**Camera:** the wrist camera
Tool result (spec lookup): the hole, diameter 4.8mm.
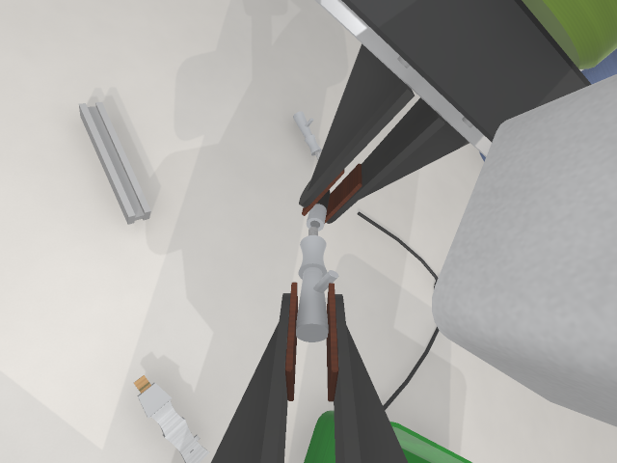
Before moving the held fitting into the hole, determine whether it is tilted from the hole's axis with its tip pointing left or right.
Left

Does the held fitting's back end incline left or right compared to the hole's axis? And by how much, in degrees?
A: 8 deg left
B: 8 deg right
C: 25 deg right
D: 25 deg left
B

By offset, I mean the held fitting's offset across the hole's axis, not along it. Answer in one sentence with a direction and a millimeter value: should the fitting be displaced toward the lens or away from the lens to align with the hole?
It should be displaced 2.0 mm away from the lens.

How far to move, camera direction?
2.0 mm away from the camera.

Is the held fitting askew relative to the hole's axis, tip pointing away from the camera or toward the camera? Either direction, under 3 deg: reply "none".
none

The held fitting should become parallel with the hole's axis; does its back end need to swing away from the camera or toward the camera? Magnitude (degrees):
1 deg away

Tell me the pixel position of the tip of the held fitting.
(313, 230)

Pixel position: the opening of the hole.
(315, 224)

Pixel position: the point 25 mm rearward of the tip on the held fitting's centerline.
(312, 270)

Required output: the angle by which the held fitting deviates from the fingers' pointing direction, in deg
0

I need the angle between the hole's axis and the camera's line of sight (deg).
41

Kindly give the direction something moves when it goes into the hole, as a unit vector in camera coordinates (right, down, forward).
[0.15, -0.66, 0.73]

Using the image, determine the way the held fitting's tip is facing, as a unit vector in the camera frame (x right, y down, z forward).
[0.01, -0.67, 0.74]

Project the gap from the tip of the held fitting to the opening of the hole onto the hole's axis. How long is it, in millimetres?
6.2 mm

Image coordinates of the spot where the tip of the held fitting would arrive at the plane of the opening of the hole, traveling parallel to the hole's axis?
(315, 221)
